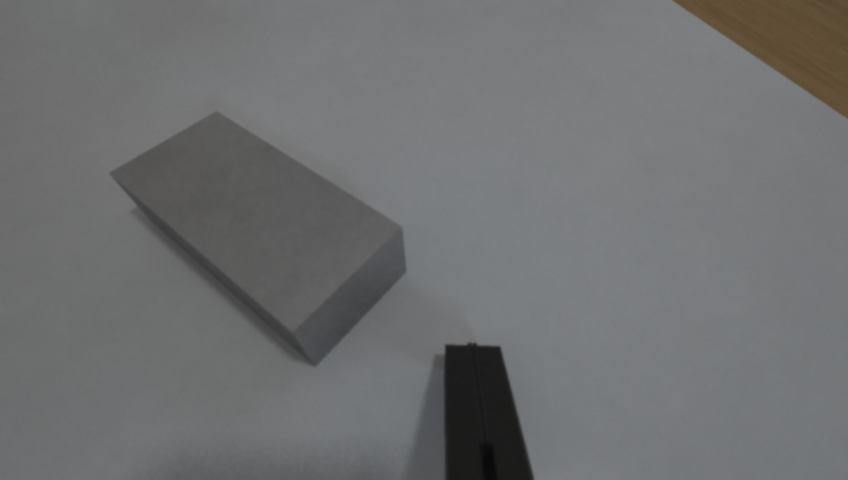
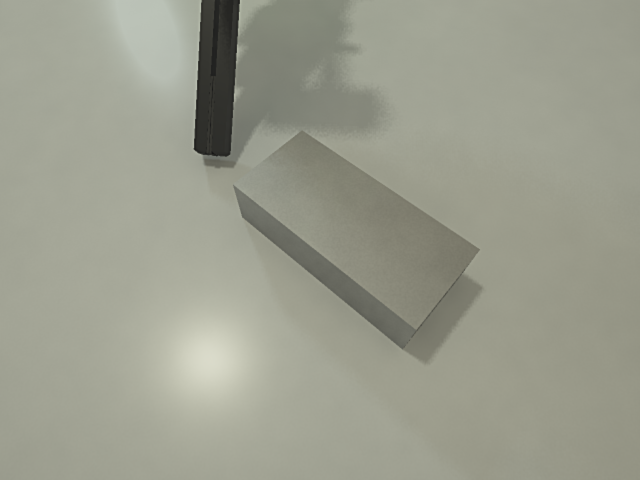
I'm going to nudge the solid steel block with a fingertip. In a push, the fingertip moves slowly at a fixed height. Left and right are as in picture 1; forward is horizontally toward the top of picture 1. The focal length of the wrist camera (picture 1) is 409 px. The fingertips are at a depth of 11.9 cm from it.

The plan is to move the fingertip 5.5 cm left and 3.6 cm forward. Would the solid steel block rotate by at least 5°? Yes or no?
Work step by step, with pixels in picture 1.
The push goes from [471, 358] to [306, 258].
In picture 1, it goes mostly left.
The center of mass is at [259, 222]. Projected to the push's height, it's at [266, 235].
The push's line passes through the center of mass.
Pushing left, through the center of mass, slides it with almost no turn.
Answer: No

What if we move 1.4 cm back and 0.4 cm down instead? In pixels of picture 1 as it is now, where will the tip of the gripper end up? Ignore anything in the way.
[473, 411]
